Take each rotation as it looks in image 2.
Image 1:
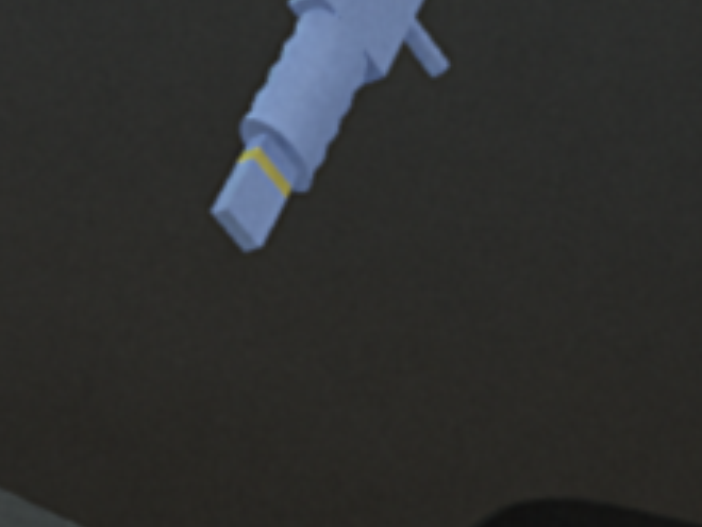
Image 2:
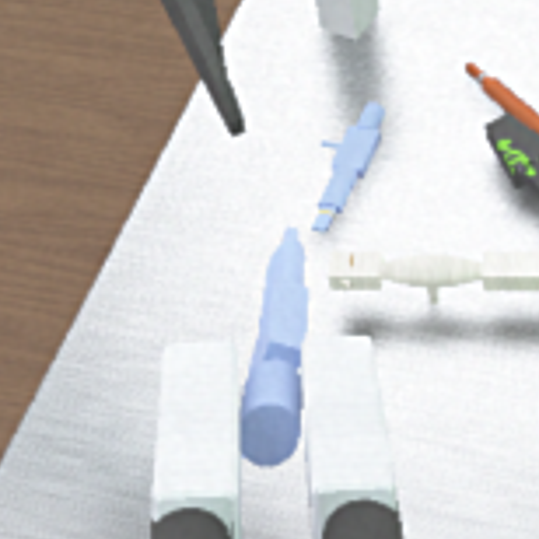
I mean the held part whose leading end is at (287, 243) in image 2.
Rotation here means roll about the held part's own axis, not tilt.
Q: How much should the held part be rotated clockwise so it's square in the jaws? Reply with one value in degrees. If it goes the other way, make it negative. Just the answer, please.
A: -19
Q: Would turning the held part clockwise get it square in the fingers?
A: no
